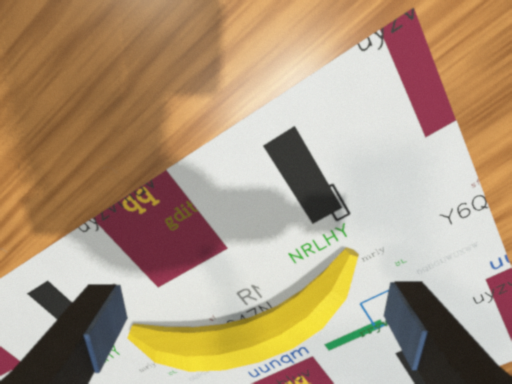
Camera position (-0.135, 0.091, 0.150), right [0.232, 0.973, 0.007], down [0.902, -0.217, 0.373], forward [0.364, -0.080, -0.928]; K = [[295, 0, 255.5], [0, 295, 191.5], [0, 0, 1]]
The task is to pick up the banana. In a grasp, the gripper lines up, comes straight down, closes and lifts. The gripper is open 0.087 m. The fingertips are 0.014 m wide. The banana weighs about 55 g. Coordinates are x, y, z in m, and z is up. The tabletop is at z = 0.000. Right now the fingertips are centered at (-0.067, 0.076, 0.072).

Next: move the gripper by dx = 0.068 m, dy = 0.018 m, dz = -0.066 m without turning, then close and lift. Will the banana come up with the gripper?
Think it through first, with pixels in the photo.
Open fingertips: (238, 304) and (379, 303)
Their height above the table: 0.006 m
Way in: clear.
The fingers overlap it by 0.017 m from their tips.
Width at the pads: 0.049 m
Once gripped, the pads press on it about 5° from head-on.
Weight: about 55 g
Center of mass: (250, 329), 0.036 m horizontally from the middle of where it's gripped
The pads can hold that.
Answer: Yes

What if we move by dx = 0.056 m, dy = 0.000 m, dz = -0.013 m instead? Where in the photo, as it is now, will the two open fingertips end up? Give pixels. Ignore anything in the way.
(186, 378) and (383, 376)

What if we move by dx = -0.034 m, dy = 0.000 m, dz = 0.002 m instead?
(74, 214) and (380, 212)

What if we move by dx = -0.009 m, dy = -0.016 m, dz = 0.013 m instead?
(39, 320) and (346, 317)

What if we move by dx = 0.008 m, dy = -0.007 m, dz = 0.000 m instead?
(116, 322) and (368, 320)

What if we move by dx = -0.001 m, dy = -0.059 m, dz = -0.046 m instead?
(48, 255) and (225, 253)

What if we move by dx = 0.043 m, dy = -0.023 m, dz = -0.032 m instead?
(142, 330) and (318, 328)
